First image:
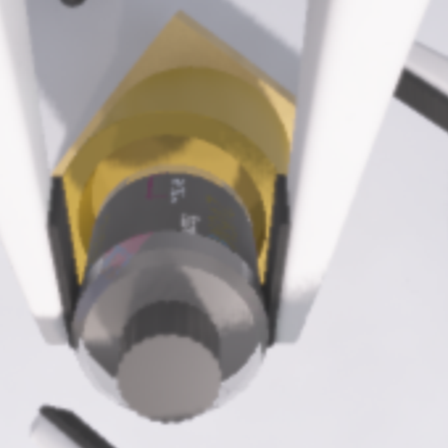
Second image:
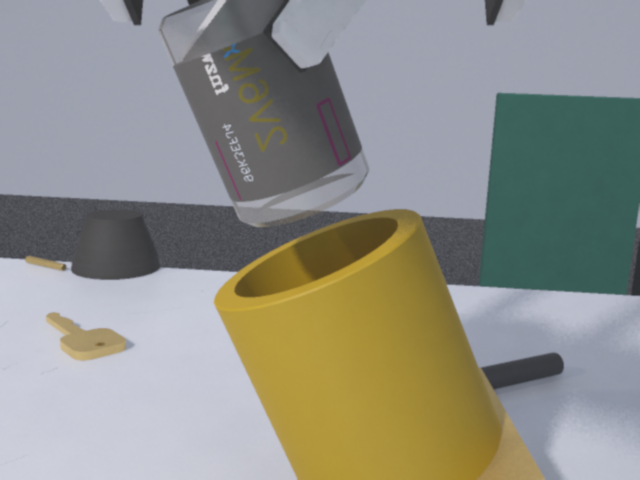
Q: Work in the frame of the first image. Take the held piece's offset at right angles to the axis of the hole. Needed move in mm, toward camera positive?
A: -3 mm

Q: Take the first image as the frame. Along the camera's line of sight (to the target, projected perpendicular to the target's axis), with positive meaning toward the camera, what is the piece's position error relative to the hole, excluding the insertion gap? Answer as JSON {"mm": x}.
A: {"mm": 3}

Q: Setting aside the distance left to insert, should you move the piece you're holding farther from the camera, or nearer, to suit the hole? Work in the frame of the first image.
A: Farther

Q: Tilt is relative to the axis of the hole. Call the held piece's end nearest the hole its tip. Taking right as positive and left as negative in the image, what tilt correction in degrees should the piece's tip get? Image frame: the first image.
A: 6°

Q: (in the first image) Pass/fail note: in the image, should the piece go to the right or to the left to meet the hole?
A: To the left
